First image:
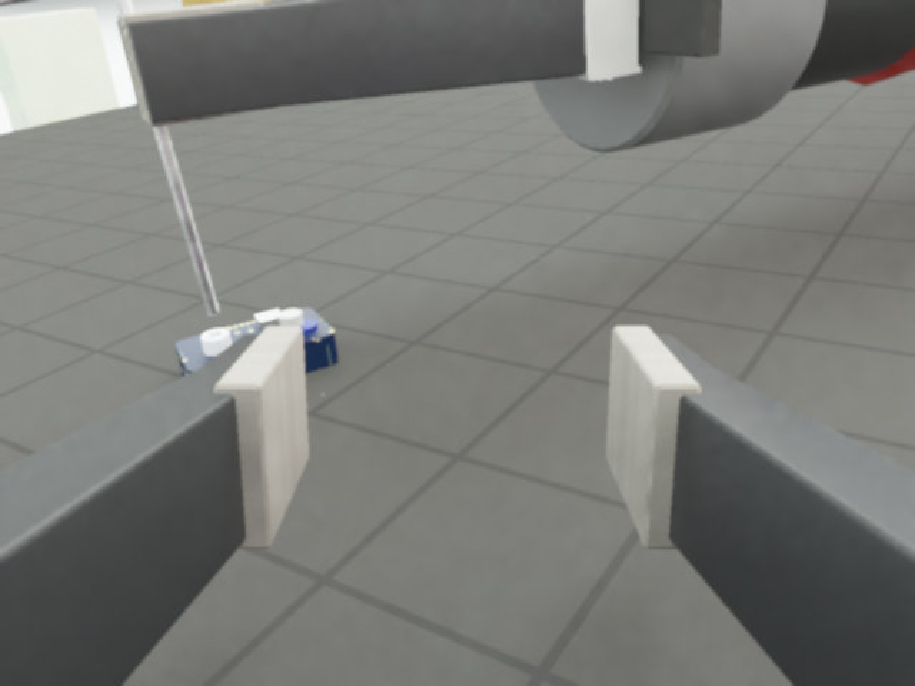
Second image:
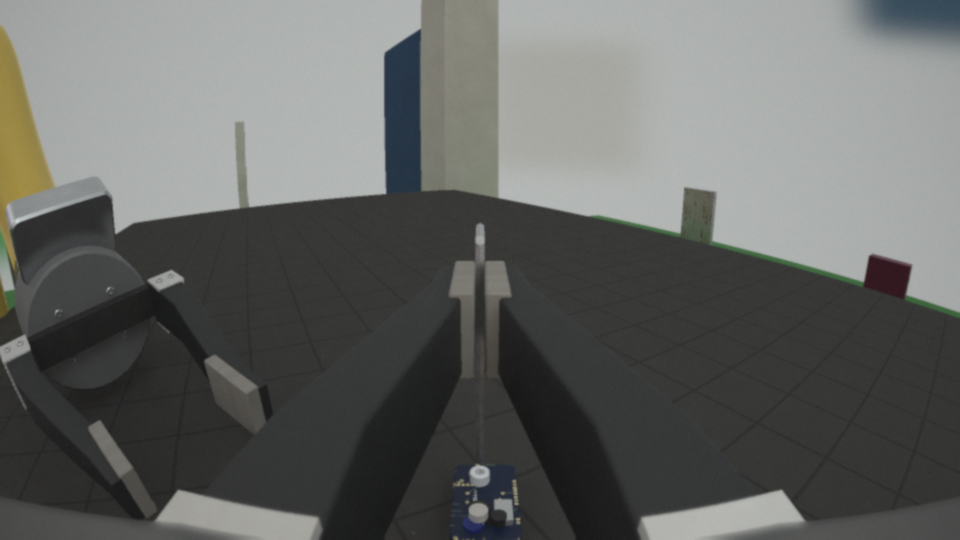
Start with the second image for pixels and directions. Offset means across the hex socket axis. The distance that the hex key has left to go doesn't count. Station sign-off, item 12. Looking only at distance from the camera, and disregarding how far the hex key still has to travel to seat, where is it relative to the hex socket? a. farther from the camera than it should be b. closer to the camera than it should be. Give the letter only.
b

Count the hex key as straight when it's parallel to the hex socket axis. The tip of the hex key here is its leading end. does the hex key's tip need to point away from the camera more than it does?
yes

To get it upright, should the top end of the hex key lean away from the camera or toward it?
toward

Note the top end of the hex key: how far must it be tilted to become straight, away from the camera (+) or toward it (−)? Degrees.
-3°
